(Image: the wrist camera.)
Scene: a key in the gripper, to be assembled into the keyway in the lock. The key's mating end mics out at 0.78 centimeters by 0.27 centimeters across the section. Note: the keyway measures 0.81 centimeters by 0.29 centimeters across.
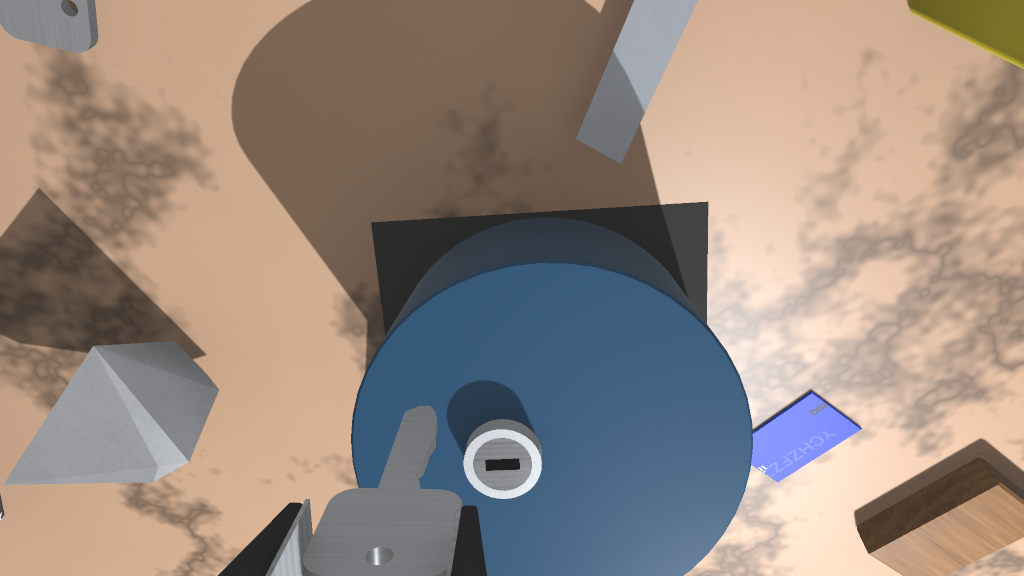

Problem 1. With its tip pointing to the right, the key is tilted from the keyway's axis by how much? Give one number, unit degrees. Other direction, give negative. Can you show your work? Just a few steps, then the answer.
Tip at (425, 411)
50 mm back along its center line: (381, 563)
If it were straight, that would be at (372, 563)
The difference has a component of 8.1 px to the right
At about 6.8 px/mm, that's 8.1 / 6.8 = 1.2 mm
Its tail end leans asin(1.2 / 50) = 1° that way, so its tip points to the left
So: -1
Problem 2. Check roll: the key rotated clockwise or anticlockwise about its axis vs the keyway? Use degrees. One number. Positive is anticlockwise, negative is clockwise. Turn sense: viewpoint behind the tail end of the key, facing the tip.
-4
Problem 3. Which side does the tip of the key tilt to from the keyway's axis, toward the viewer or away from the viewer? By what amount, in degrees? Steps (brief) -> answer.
Tip at (425, 411)
50 mm back along its center line: (381, 563)
If it were straight, that would be at (372, 563)
The difference has a component of 2.3 px toward the viewer
At about 5.7 px/mm, that's 2.3 / 5.7 = 0.4 mm
Its tail end leans asin(0.4 / 50) = 0° that way
So: 0°
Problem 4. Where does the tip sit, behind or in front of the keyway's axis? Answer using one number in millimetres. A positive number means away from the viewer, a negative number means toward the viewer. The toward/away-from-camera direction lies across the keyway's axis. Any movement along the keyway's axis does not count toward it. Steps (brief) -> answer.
Tip at (425, 411), keyway at (502, 464)
Gap along the axis ≈ 7.4 mm
Pushed straight in, it lands at (430, 397)
Its miss has a component of 52.2 px toward the viewer
Scale that way ≈ 3.9 px/mm
Offset = 52.2 / 3.9 = 13.4 mm
So: -13.4
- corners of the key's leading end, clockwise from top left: (419, 405), (430, 405), (430, 417), (420, 417)
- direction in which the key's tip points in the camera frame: [0.02, -0.28, 0.96]
